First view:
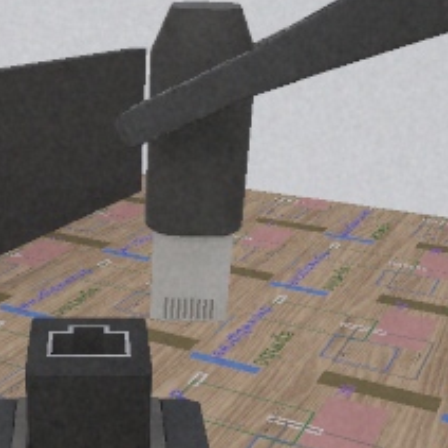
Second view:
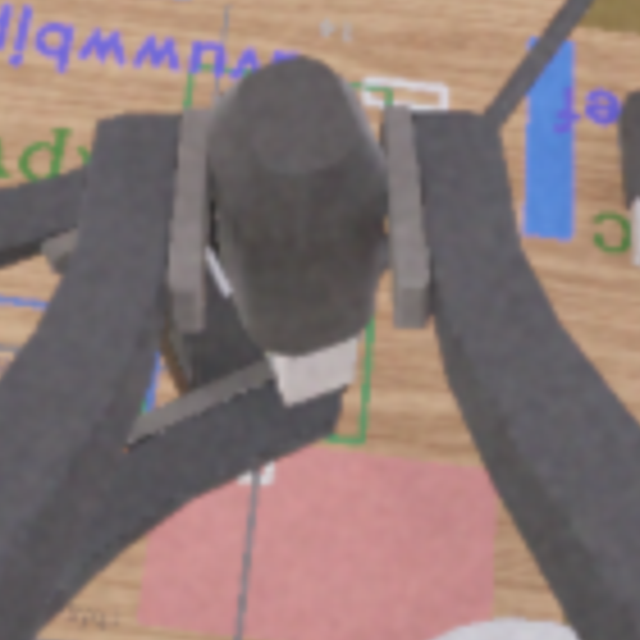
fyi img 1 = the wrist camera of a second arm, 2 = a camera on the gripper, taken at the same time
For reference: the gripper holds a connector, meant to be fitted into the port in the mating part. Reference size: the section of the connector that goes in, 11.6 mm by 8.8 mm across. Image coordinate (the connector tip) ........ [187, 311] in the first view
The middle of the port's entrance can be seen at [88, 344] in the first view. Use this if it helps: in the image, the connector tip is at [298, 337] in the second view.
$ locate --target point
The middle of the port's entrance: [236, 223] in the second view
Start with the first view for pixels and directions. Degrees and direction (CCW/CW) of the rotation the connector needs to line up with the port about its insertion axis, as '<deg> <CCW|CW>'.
5 CCW
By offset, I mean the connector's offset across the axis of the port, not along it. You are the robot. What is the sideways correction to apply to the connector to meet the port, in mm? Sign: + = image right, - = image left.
-16 mm
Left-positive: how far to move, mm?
16 mm
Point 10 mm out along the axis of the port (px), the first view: [88, 288]
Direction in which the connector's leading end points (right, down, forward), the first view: [0.00, 0.89, 0.46]
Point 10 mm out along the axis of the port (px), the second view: [232, 180]
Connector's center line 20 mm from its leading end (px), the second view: [297, 253]
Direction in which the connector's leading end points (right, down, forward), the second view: [0.01, 0.54, 0.84]
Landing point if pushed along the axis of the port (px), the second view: [298, 359]
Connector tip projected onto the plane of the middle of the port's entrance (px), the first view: [185, 345]
